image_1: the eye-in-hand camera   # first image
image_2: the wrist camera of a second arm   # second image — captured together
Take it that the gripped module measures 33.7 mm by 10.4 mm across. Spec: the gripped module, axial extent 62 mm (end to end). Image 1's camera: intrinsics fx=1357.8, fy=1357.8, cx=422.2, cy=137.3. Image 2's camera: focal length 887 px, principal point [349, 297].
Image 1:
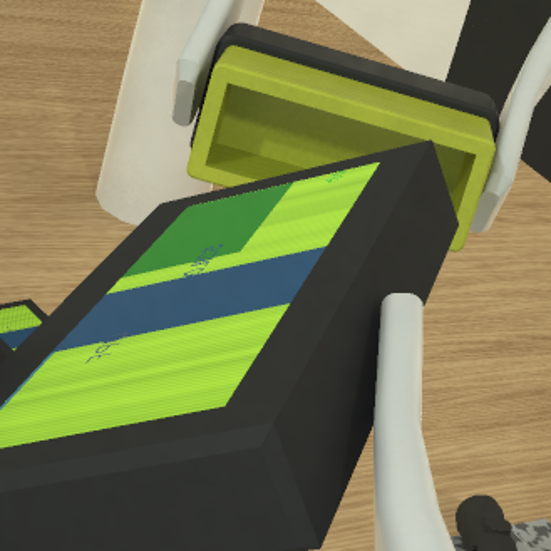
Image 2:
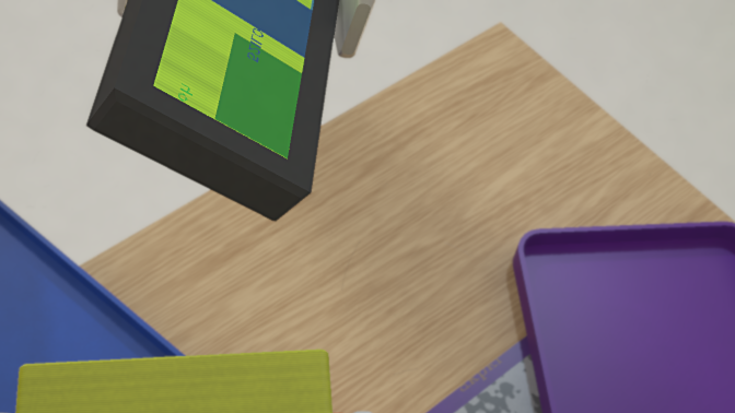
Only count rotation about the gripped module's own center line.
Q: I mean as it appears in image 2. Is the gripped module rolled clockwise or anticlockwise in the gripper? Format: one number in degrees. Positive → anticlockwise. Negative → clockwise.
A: -18

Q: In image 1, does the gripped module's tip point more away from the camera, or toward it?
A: Away

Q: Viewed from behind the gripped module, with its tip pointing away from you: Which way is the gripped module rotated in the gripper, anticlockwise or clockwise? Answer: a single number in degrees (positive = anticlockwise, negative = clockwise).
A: 18

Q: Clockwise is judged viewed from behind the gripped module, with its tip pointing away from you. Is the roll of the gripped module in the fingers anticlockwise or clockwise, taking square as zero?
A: Anticlockwise
